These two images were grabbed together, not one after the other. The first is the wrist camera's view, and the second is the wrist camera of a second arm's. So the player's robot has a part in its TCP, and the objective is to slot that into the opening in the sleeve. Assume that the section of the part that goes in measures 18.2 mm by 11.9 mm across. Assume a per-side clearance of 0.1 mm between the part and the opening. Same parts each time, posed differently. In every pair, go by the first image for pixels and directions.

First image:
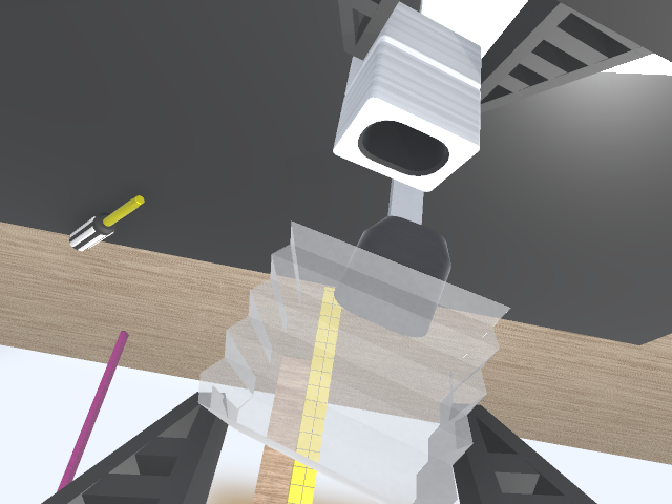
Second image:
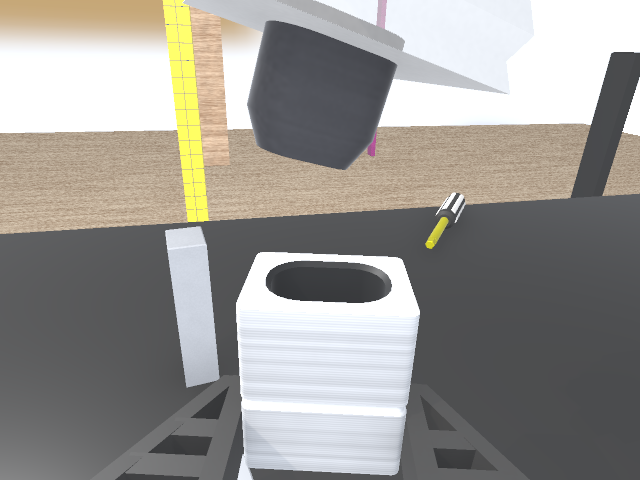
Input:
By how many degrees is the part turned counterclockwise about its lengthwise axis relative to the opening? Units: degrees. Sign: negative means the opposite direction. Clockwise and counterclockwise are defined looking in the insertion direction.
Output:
+23
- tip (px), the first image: [412, 235]

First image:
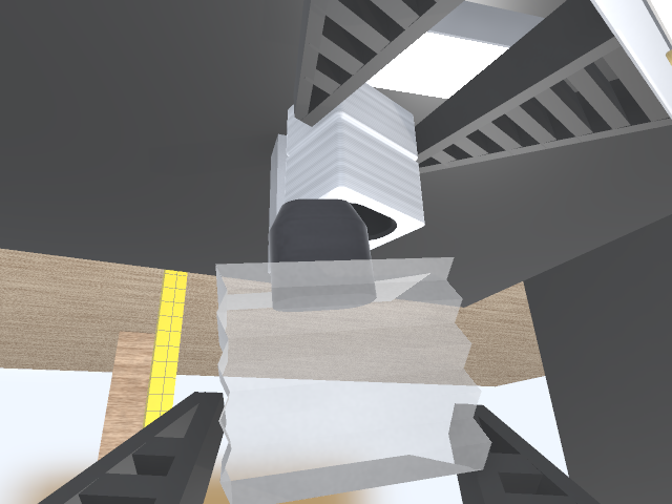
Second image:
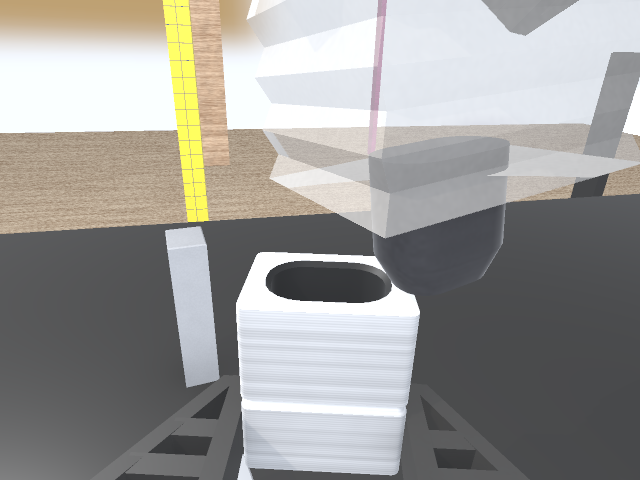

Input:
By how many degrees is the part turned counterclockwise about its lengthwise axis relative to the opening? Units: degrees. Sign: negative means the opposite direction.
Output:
+28
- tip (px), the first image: [315, 209]

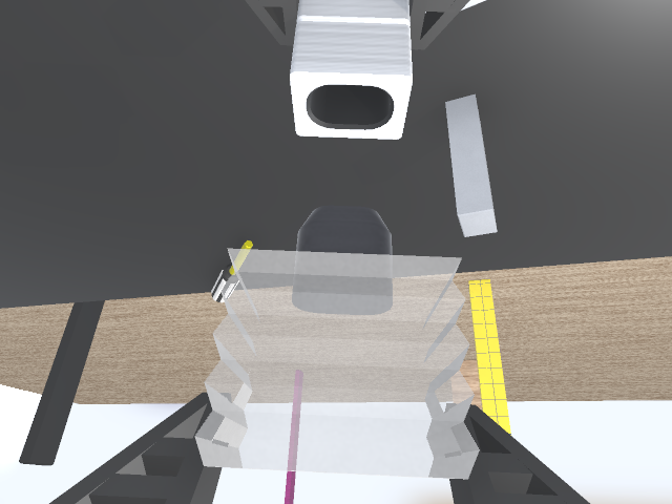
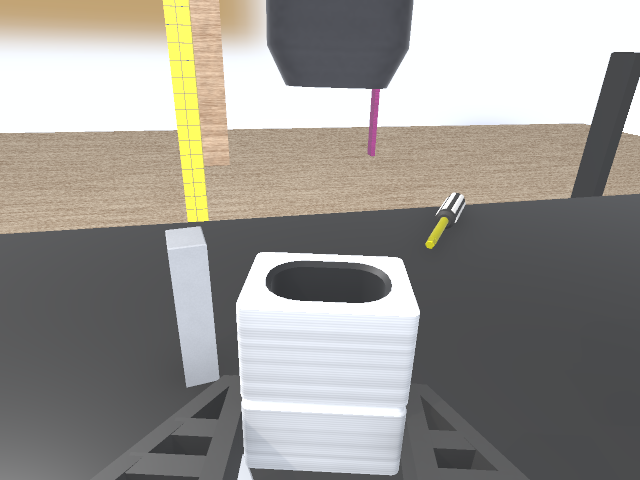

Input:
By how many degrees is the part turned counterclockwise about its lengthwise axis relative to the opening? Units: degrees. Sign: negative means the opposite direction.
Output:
0
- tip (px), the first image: [345, 217]

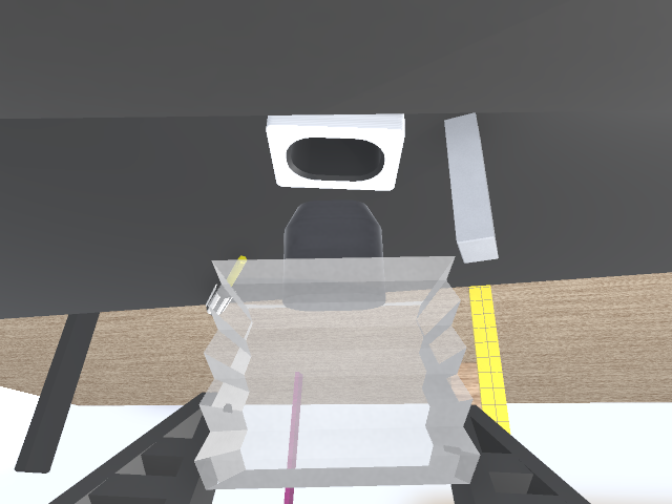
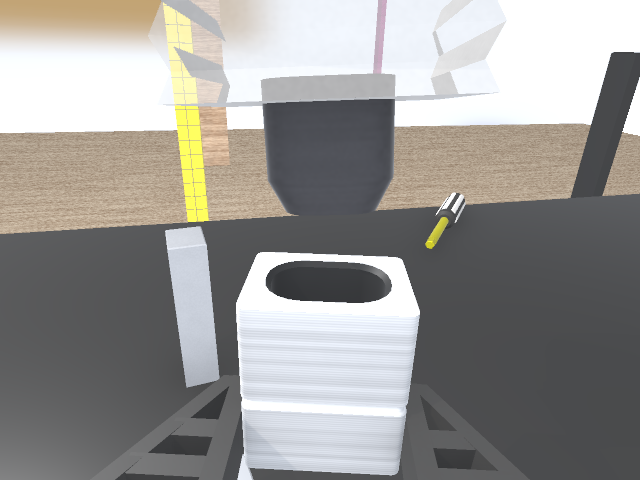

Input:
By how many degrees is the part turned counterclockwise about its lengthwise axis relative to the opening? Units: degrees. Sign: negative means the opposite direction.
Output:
0
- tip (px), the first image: [332, 211]

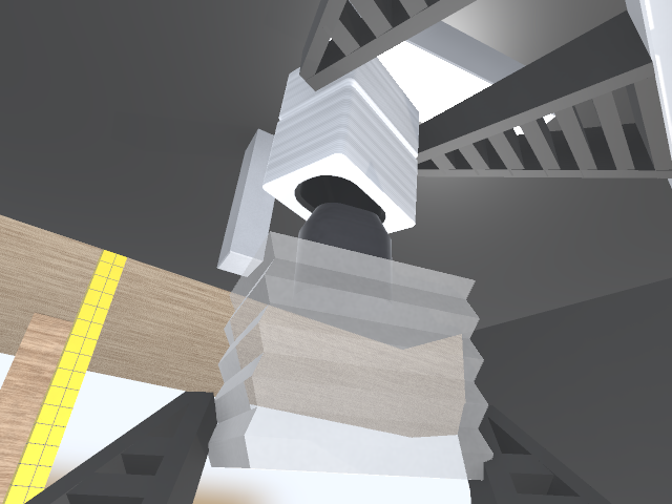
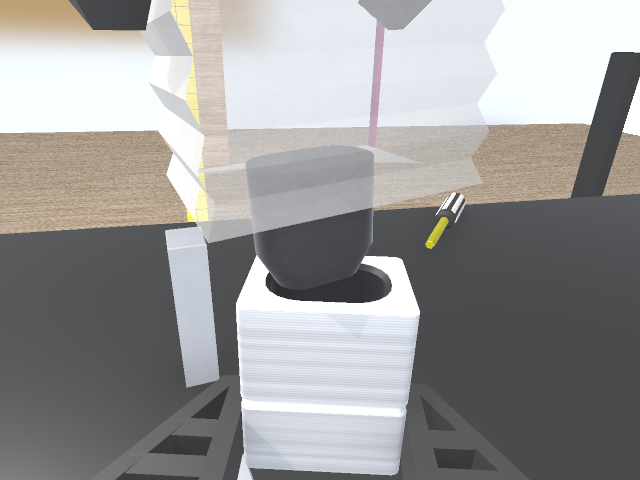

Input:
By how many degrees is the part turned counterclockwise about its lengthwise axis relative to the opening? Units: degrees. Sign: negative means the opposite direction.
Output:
+28
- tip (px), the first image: [346, 217]
